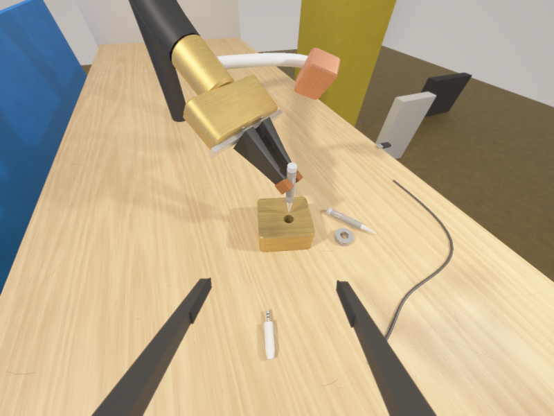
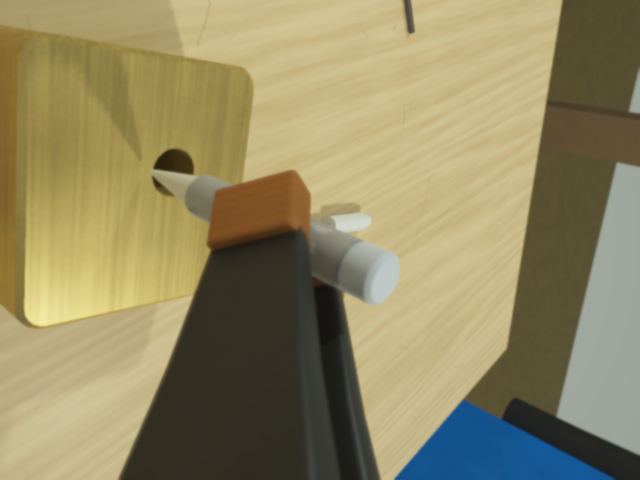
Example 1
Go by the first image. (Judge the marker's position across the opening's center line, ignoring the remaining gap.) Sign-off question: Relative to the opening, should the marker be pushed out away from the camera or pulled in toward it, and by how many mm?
In toward the camera, 11 mm
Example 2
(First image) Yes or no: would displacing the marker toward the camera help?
Yes
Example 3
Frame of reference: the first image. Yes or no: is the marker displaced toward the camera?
No
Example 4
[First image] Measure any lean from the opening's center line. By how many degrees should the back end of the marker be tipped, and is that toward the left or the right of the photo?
2°, toward the right.
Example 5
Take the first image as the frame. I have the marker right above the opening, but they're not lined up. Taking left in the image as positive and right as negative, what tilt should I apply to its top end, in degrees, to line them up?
-2°
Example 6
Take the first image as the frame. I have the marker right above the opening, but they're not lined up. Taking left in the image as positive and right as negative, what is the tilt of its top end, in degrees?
2°
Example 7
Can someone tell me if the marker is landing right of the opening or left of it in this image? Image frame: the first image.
It's landing left of it.
